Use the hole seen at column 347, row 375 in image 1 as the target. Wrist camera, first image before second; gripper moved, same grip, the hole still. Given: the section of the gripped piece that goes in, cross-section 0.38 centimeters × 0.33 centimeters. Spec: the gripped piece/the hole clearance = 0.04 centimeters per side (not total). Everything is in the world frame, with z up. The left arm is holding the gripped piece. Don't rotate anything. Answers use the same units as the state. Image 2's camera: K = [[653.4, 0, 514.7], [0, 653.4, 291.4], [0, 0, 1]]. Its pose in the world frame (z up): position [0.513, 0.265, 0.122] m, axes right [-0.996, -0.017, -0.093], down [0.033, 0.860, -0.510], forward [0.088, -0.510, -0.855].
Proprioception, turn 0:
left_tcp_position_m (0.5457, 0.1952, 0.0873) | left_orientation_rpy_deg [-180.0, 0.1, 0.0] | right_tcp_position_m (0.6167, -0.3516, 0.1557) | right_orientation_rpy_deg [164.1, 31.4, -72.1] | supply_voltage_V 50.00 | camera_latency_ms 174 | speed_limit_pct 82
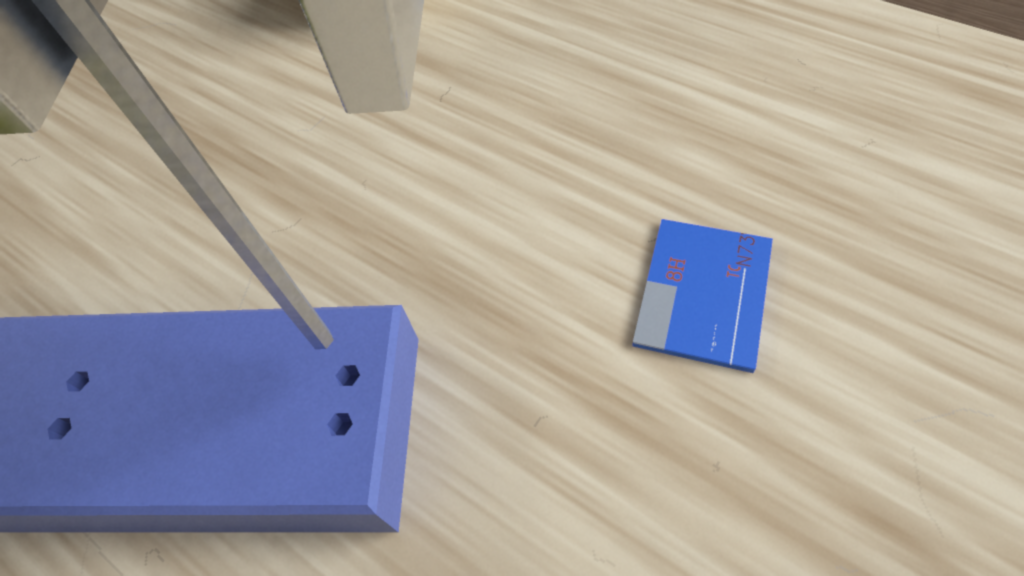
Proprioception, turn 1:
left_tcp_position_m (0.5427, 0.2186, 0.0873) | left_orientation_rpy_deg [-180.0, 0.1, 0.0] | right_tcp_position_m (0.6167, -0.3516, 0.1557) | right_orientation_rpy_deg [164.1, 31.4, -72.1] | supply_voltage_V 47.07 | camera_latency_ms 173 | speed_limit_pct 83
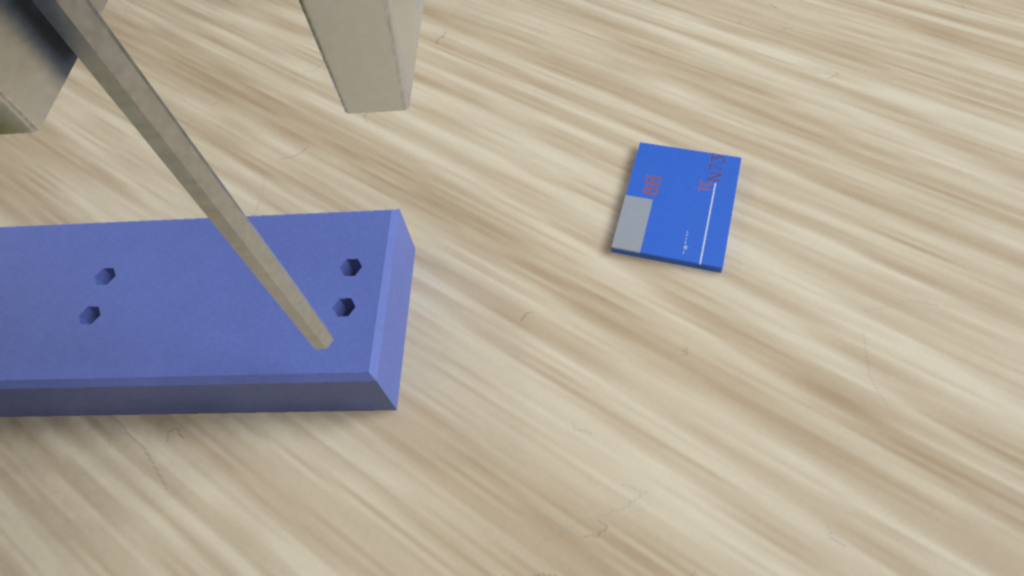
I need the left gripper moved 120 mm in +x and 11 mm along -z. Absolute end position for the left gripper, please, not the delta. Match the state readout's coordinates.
(0.6627, 0.2186, 0.0763)

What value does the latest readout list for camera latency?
173 ms
